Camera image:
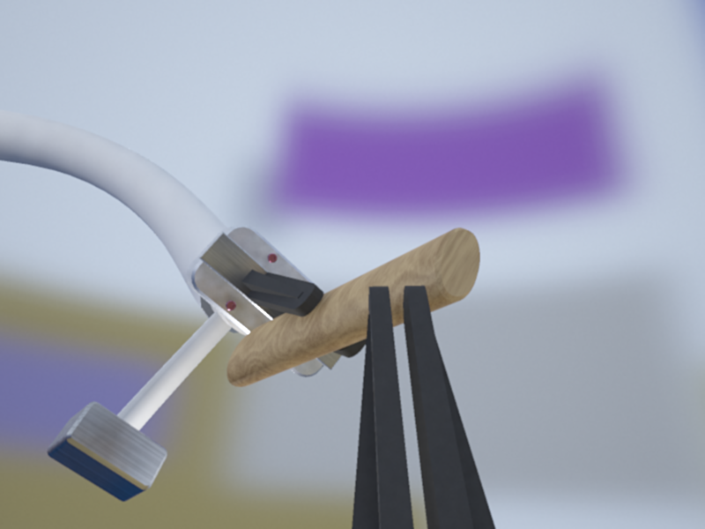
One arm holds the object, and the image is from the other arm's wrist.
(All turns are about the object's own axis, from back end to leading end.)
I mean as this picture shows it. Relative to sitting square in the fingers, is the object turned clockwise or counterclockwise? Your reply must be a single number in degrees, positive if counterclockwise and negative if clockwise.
-13
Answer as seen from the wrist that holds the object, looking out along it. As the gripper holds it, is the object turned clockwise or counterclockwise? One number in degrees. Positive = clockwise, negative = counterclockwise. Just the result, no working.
-13
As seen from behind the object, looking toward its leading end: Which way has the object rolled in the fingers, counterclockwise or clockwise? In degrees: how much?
counterclockwise, 13°
